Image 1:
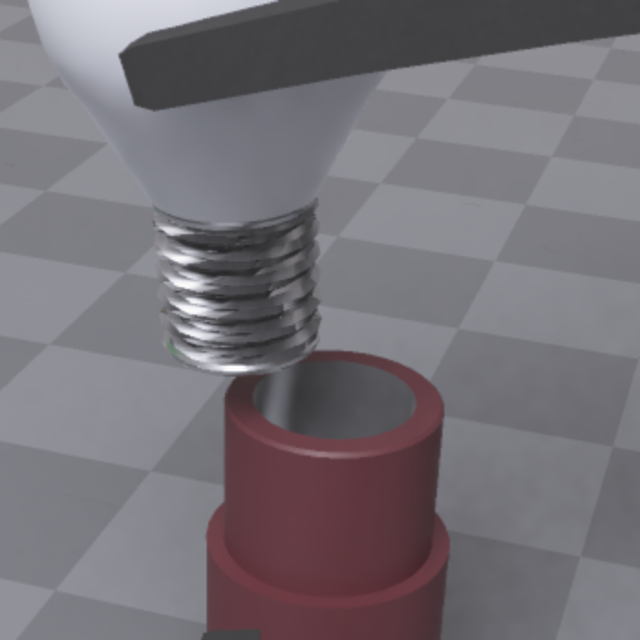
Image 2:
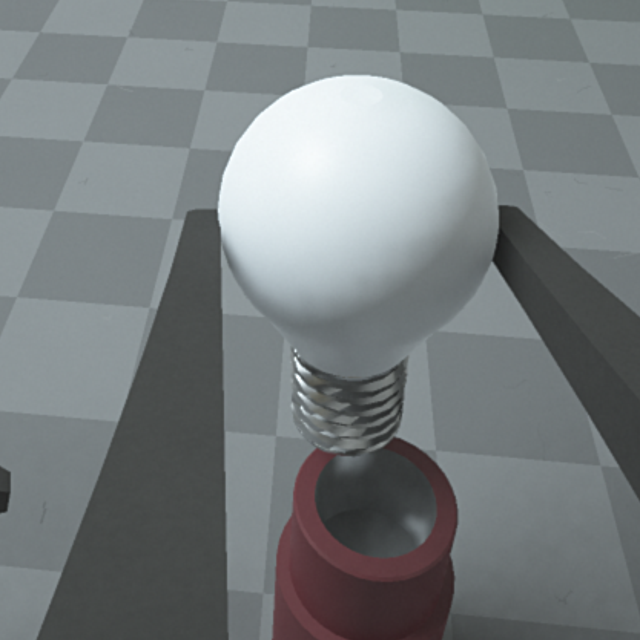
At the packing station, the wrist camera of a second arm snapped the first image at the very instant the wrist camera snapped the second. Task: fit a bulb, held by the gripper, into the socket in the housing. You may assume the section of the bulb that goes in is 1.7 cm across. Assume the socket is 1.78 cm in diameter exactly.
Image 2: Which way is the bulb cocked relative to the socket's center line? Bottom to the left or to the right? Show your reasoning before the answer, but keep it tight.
Bottom at (346, 413)
50 mm back along its center line: (359, 133)
If it were straight, that would be at (377, 145)
The difference has a component of 20.2 px to the left
At about 8.45 px/mm, that's 20.2 / 8.45 = 2.4 mm
Its top leans asin(2.4 / 50) = 3° that way, so its bottom points to the right
=> Right
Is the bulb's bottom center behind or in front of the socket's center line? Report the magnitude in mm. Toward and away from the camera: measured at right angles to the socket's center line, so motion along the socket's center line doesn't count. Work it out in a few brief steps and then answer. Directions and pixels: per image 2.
Image 2: bottom at (346, 413), socket at (375, 499)
Image 1: bottom at (242, 340), socket at (334, 398)
Let g be the gap along the axis, d the offset away from image 2's camera, and s the offset to the right in image 2
s ≈ -5.9 mm
In image 2 it looks 10.9 mm out along the axis: 0.55 g + 0.84 d + 0.03 s = 10.9
In image 1 it looks 5.6 mm out along the axis: 0.88 g + 0.19 d + 0.44 s = 5.6
Solving: g = 7.5 mm, d = 8.3 mm
=> Behind, 8.3 mm
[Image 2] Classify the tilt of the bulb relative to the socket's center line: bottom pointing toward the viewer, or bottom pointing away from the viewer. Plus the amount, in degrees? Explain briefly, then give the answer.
If it were straight, the bulb would be seen about 38° from end-on
It's seen about 40° from end-on
Its top leans 40 - 38 = 2° away from the viewer, so its bottom points toward the viewer
=> Toward, 2°
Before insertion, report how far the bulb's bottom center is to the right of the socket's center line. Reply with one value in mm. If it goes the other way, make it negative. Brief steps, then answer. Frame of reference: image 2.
Bottom at (346, 413), socket at (375, 499)
Gap along the axis ≈ 7.5 mm
Pushed straight in, it lands at (342, 443)
Its miss has a component of 39.9 px to the left
Scale that way ≈ 6.74 px/mm
Offset = 39.9 / 6.74 = 5.9 mm
=> -5.9
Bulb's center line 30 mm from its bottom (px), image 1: (226, 57)
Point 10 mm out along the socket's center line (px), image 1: (338, 314)
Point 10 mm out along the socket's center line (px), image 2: (381, 458)
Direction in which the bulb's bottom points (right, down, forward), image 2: [0.03, 0.85, 0.53]
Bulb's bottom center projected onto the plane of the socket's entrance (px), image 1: (241, 403)
